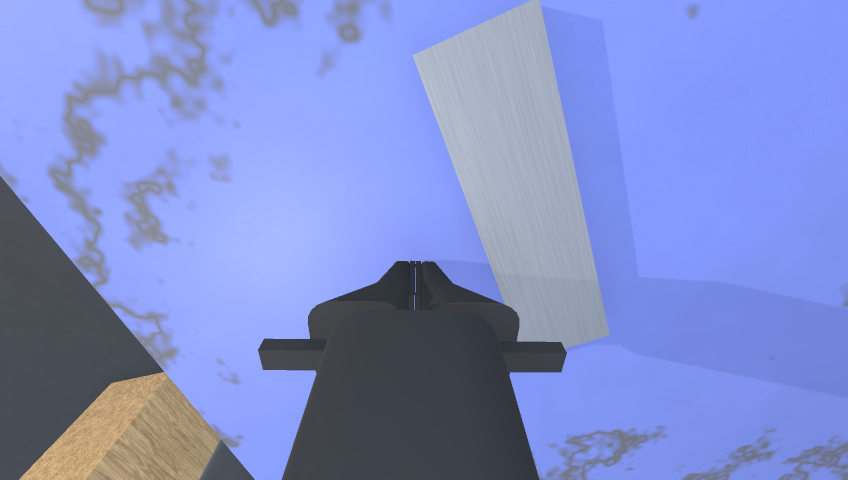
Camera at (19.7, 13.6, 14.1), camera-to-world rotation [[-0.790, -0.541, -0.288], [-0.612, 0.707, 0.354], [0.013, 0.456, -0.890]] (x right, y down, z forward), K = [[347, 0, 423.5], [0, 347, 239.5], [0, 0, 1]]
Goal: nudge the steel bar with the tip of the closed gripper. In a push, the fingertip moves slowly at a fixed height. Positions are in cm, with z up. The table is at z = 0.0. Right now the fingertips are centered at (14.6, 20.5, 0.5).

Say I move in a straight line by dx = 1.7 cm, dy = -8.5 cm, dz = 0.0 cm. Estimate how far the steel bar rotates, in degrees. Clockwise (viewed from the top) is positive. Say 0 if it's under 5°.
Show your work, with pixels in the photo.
The push goes from (415, 271) to (520, 87).
In the photo, it goes mostly up.
The center of mass is at (526, 217).
The push's line passes left of the center of mass.
Pushing up, left of the center of mass, turns it clockwise.
Answer: 27
